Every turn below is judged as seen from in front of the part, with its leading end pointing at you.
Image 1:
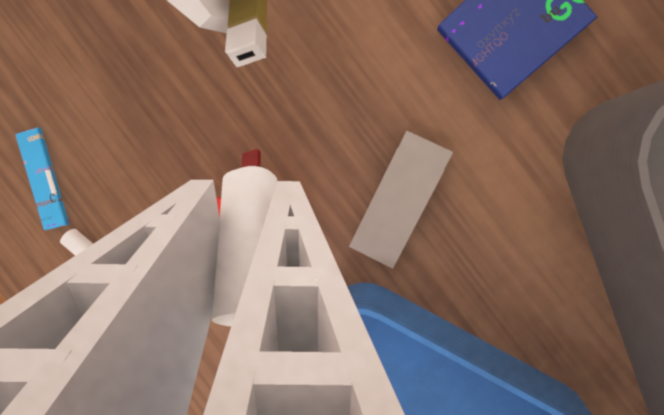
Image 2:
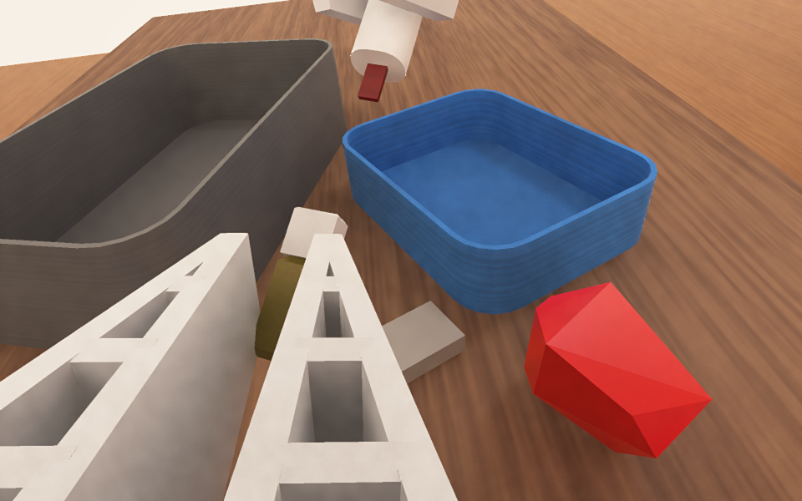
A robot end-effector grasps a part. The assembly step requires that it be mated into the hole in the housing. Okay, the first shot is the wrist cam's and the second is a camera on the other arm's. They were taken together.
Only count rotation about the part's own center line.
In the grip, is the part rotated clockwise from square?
Yes

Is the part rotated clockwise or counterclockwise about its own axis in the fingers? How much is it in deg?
25° clockwise
